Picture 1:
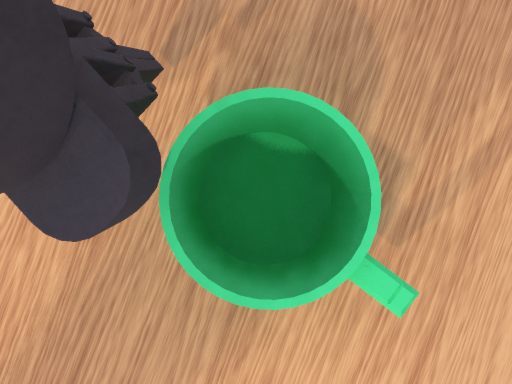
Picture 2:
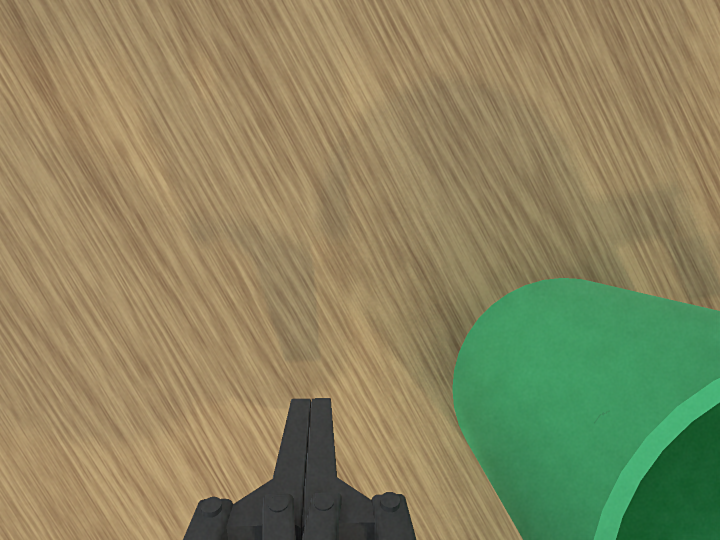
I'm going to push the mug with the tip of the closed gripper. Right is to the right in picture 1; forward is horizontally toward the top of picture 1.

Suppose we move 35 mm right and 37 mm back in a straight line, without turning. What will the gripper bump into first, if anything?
The mug
